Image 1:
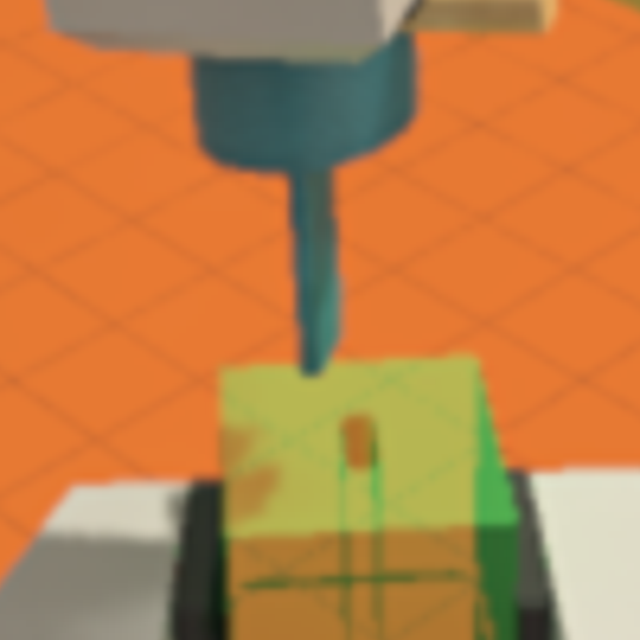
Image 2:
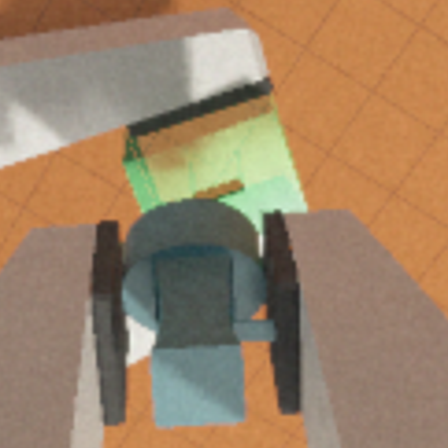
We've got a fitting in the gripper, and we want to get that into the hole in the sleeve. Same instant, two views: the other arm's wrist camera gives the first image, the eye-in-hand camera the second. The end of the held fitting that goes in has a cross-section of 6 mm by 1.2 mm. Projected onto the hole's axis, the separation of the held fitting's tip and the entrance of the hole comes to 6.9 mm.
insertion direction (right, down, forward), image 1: [0.04, 0.83, 0.56]
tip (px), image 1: x=322, y=355
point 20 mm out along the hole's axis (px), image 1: x=353, y=92
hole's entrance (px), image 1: x=359, y=440
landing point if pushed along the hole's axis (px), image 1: x=325, y=469
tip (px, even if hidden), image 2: x=190, y=205
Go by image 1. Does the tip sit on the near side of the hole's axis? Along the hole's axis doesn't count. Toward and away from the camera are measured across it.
yes
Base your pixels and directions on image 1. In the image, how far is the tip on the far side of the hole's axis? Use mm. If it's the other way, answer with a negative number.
-3.3
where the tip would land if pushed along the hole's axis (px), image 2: x=188, y=186
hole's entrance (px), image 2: x=217, y=192
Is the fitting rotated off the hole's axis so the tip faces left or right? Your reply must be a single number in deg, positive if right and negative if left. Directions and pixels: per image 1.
2
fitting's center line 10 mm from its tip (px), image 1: x=311, y=175
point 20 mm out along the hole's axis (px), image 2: x=225, y=253
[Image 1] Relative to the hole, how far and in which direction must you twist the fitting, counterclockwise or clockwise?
Twist it 16° counterclockwise.
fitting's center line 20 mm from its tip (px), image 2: x=192, y=266
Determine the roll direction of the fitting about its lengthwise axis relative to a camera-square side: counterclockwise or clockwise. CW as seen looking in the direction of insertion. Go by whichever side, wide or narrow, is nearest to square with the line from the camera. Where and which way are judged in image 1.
clockwise
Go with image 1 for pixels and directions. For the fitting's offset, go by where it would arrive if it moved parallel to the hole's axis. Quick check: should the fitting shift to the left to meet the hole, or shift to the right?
It should shift to the right.
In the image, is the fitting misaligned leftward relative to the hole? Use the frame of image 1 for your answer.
Yes
